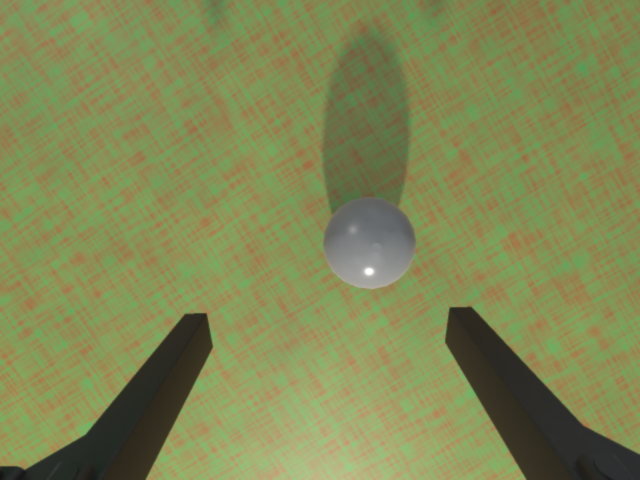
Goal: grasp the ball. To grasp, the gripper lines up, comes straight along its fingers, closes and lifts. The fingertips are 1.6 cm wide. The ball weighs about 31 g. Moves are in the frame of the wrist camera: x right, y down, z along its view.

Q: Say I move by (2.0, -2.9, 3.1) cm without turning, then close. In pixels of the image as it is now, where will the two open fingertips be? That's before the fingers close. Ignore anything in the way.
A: (275, 252) and (460, 247)

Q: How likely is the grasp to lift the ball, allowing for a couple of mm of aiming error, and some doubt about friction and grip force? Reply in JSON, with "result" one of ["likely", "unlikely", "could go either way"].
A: {"result": "could go either way"}

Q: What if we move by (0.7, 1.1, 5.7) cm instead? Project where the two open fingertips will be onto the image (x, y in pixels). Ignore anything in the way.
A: (258, 319) and (416, 315)

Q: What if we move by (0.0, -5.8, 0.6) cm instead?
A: (215, 182) and (440, 175)

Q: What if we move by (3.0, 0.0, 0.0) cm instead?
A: (288, 330) and (526, 325)

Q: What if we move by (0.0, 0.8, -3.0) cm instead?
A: (170, 392) and (493, 385)
